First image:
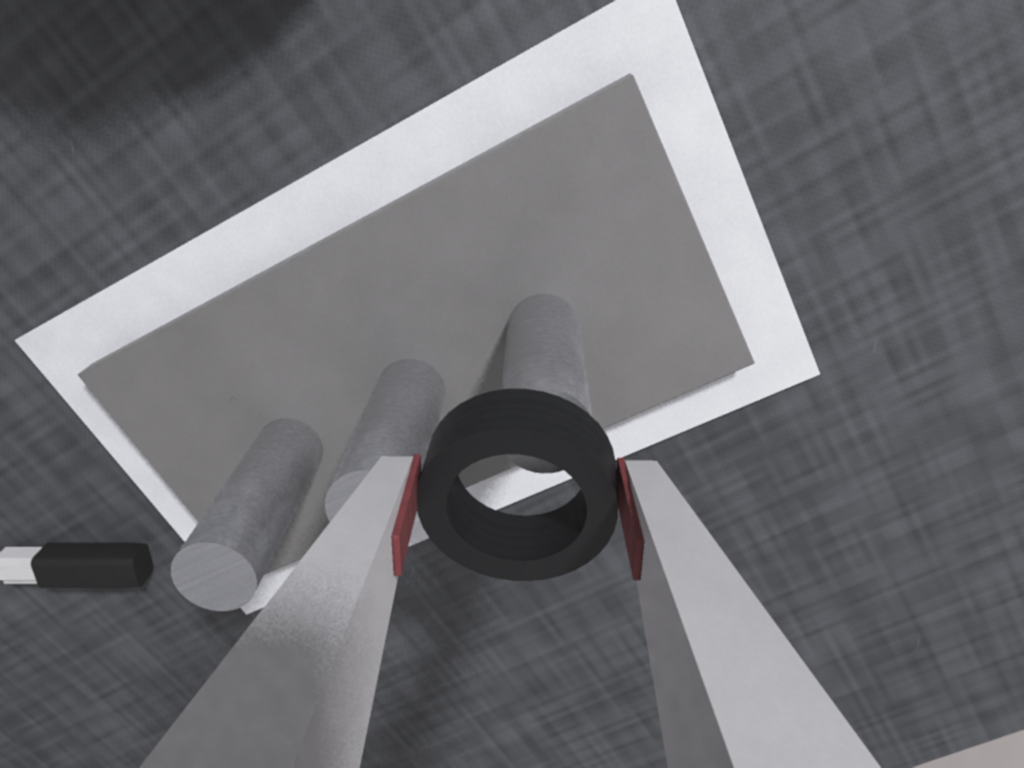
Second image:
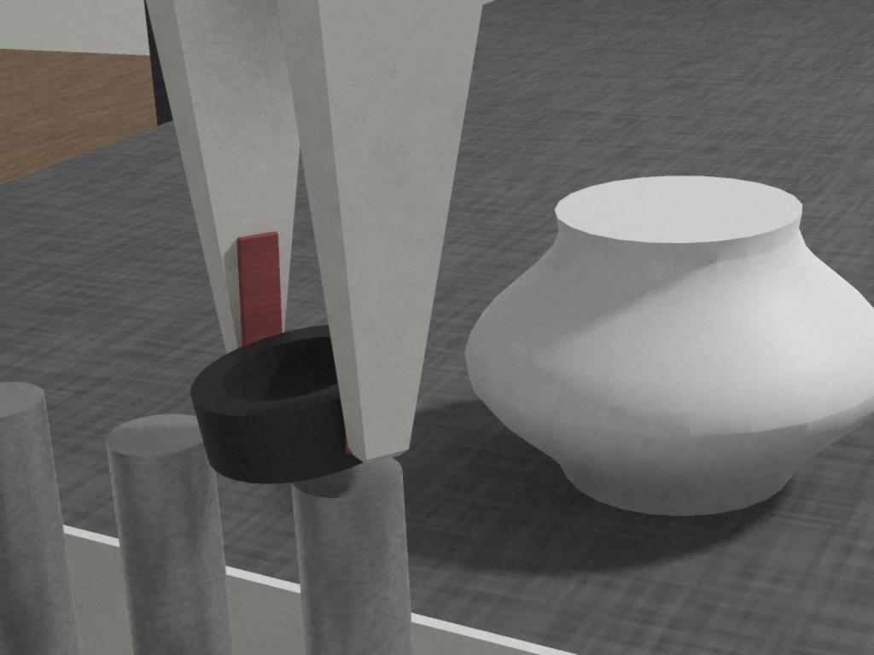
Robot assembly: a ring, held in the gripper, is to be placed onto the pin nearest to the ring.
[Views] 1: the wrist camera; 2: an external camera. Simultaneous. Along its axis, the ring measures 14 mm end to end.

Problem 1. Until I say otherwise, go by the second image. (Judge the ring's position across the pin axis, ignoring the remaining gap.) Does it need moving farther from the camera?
No.
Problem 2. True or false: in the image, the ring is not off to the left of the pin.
False
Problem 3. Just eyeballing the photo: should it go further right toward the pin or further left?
It should go further right.
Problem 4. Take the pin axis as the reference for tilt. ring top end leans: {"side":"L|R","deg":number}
{"side":"L","deg":8}
